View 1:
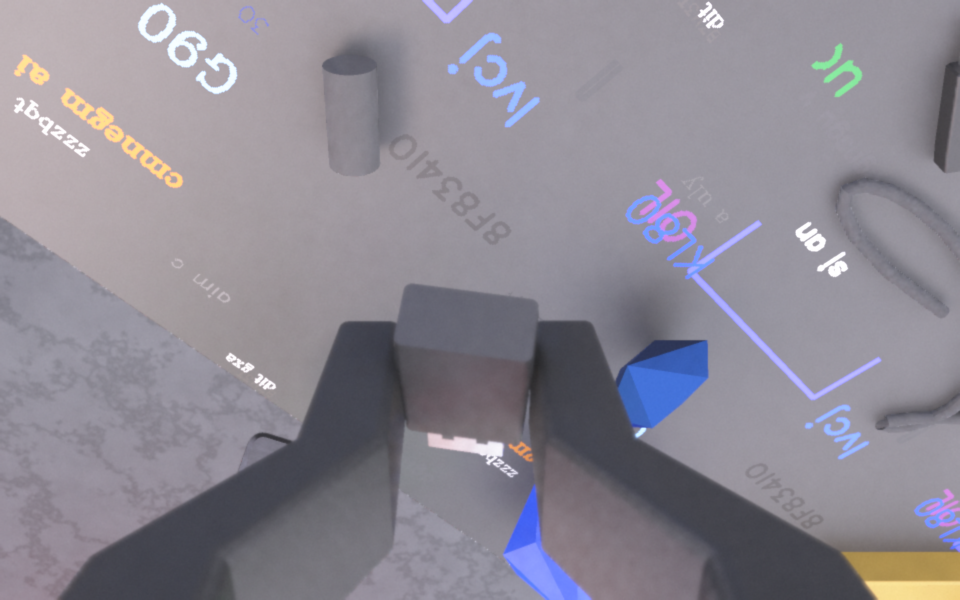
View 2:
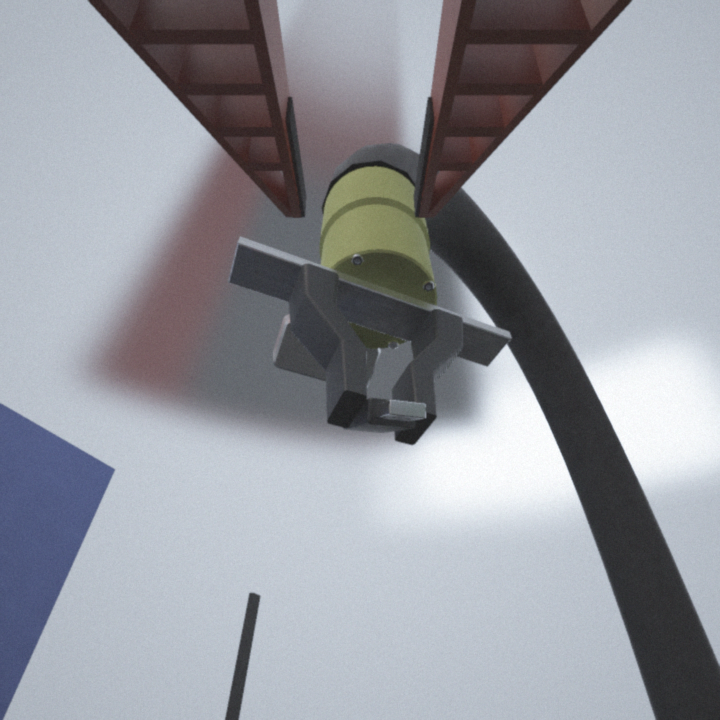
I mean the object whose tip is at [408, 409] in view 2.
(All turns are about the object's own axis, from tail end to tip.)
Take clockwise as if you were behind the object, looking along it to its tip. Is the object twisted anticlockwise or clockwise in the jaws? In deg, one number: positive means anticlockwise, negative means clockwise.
-9

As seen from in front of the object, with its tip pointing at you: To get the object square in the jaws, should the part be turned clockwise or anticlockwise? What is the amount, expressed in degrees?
9° clockwise
